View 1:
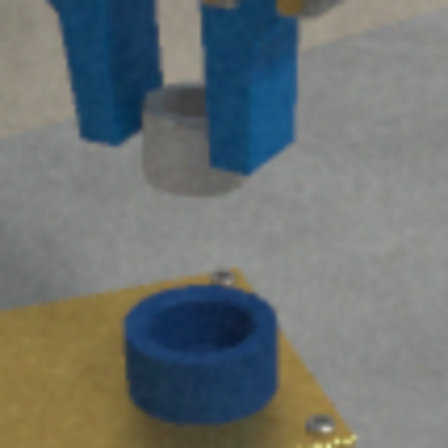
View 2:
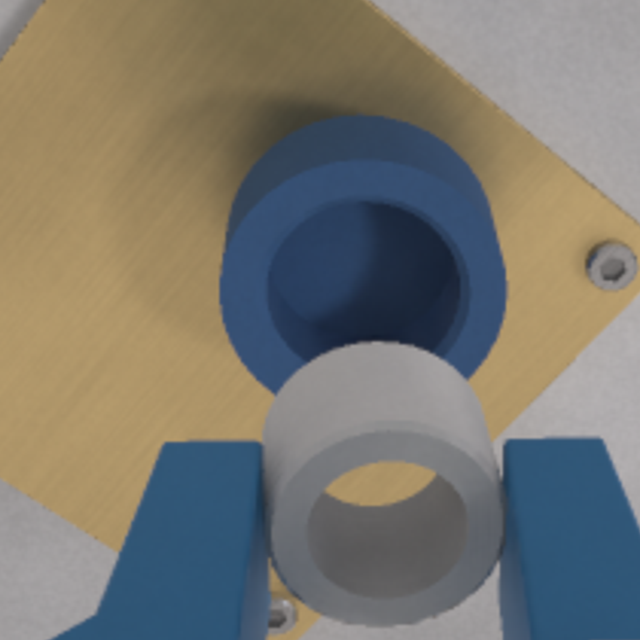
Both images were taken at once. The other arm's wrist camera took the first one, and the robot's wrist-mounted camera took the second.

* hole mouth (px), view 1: (200, 322)
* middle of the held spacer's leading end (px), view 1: (196, 172)
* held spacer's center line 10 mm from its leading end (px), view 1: (196, 125)
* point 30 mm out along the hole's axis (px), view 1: (193, 188)
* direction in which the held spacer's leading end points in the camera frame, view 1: [-0.05, 0.84, 0.55]
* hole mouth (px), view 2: (363, 296)
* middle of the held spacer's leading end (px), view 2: (374, 442)
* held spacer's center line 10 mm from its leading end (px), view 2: (383, 501)
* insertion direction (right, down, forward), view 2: [-0.04, -0.47, 0.88]
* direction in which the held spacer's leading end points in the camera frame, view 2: [-0.09, -0.47, 0.88]
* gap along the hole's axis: 33.2 mm
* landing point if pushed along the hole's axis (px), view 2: (366, 289)
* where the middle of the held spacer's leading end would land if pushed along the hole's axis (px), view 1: (203, 321)

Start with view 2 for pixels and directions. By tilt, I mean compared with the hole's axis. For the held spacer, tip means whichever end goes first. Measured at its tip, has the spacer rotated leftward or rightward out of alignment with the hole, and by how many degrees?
Leftward, 2.6°

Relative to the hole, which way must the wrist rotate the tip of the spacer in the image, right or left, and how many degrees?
Right, 2.6 degrees
